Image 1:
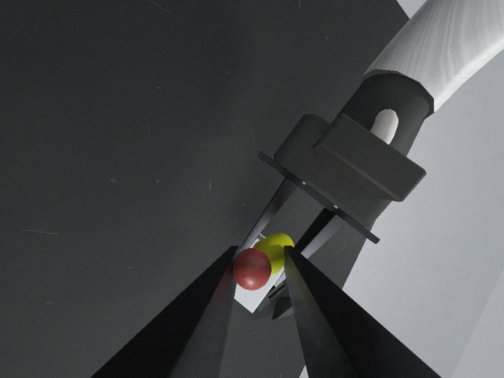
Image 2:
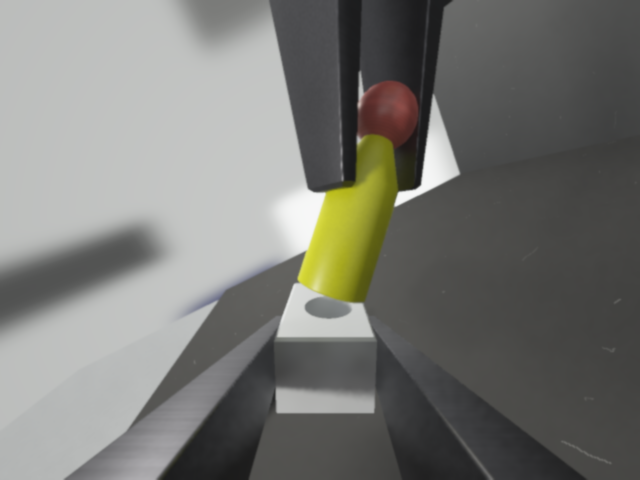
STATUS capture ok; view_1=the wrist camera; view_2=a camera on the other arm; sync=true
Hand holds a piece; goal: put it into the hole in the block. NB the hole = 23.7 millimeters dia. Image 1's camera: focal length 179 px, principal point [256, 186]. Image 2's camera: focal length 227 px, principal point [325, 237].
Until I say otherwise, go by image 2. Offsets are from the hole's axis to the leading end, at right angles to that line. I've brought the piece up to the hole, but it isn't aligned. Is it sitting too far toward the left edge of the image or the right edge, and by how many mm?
The right edge, 1 mm

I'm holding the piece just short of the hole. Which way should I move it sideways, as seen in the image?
Left.

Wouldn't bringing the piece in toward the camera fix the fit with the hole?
No

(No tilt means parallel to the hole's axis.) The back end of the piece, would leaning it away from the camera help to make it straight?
No

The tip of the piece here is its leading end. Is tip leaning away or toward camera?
toward

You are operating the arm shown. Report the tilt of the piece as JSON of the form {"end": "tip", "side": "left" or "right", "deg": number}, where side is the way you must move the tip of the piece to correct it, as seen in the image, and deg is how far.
{"end": "tip", "side": "right", "deg": 17}
